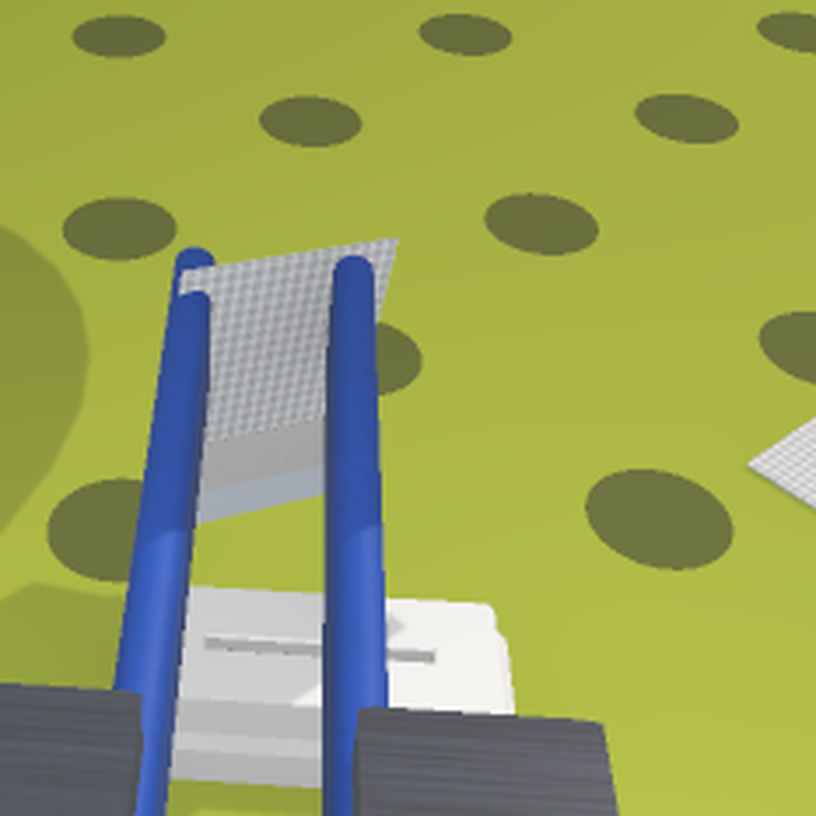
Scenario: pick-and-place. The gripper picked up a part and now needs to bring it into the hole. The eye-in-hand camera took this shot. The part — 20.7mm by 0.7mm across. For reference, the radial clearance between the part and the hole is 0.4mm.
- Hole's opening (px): (319, 648)
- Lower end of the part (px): (243, 510)
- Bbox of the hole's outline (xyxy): [206, 635, 433, 660]
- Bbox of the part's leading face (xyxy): [146, 486, 335, 535]
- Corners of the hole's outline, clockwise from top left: (207, 635), (432, 649), (433, 660), (206, 646)
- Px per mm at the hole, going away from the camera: 8.0
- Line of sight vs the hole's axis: 41 deg
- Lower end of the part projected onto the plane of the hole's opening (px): (240, 578)
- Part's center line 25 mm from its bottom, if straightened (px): (253, 297)
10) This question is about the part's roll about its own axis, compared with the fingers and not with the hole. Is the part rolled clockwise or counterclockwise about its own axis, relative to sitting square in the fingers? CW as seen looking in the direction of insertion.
Counterclockwise
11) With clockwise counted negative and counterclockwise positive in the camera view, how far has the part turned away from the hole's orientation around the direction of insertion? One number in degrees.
+30°
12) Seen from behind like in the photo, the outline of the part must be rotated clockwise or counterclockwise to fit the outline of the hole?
clockwise
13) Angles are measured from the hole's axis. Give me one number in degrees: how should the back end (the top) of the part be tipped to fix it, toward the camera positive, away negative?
+3°
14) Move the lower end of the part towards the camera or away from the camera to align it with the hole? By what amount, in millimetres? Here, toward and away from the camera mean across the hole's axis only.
Towards, 8.2 mm
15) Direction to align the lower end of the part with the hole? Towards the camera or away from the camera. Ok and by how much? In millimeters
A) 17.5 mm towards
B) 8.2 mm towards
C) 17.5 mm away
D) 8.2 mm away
B
